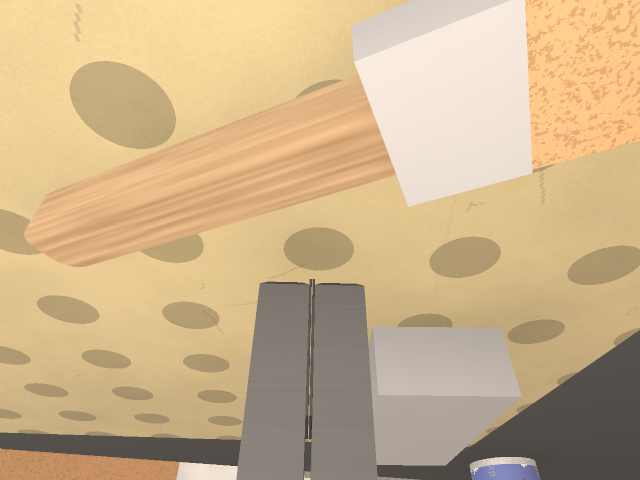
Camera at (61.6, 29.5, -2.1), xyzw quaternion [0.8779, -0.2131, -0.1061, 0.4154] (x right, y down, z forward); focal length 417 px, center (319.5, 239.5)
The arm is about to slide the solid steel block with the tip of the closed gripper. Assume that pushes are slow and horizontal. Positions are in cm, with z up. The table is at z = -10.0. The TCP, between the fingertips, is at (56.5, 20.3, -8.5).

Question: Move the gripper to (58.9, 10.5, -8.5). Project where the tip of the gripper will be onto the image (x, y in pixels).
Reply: (469, 392)

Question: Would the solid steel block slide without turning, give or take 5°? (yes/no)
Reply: no
